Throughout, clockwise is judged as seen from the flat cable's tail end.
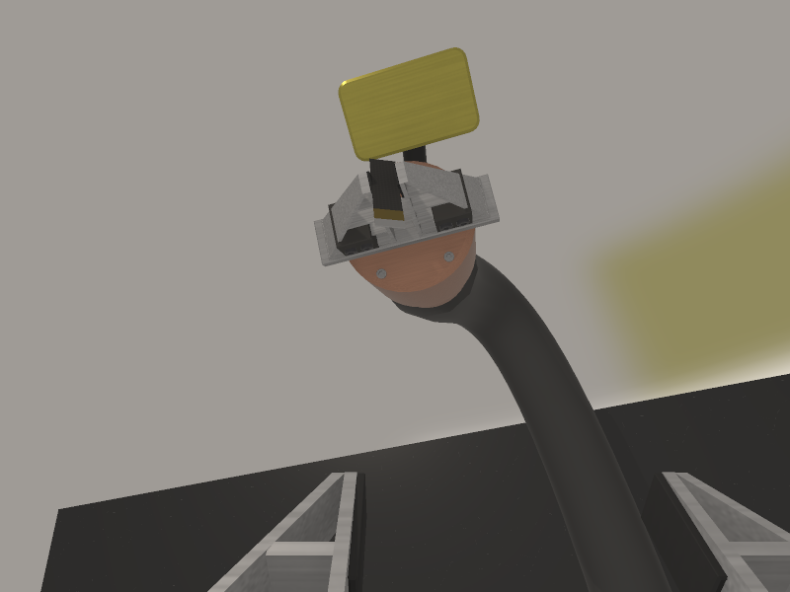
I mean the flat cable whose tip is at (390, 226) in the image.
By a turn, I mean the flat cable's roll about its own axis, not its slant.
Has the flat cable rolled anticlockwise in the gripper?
Yes
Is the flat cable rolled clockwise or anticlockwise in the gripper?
Anticlockwise
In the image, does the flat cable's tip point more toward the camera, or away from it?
Toward
